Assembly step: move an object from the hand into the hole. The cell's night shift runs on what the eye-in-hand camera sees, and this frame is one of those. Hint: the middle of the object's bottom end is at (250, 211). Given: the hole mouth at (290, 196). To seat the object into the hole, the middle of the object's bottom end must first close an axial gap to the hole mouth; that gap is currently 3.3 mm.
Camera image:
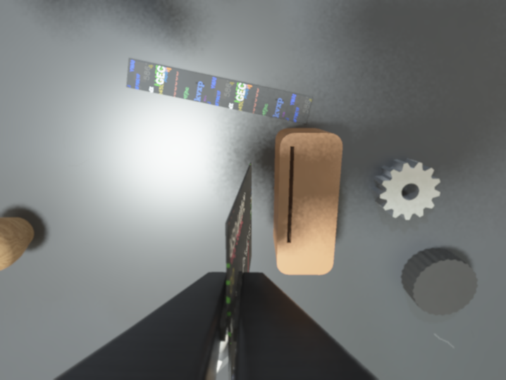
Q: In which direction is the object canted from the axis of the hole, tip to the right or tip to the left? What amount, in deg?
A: 3.1° right

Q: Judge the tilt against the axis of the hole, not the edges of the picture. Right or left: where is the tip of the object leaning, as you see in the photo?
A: right

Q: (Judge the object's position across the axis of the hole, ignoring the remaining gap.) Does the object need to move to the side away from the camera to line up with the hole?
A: No
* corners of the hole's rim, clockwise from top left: (290, 146), (294, 146), (290, 242), (286, 242)
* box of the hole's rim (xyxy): [286, 146, 294, 242]
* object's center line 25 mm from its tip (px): (247, 229)
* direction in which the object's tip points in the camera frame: [0.06, -0.26, 0.96]
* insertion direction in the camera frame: [0.01, -0.26, 0.96]
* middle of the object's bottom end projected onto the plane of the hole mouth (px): (251, 209)
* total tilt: 3.2°
